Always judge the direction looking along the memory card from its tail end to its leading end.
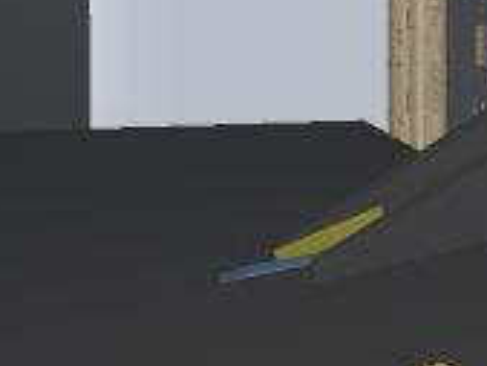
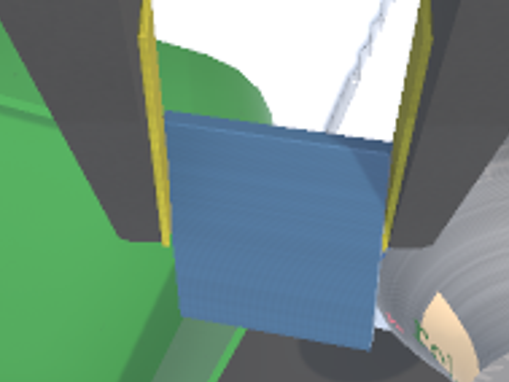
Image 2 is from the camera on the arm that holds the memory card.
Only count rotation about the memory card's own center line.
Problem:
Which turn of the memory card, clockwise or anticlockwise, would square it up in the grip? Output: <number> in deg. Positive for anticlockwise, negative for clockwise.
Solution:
13

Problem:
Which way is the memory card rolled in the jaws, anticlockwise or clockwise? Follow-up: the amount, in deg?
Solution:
13° clockwise

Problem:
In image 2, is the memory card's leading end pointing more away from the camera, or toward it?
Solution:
away
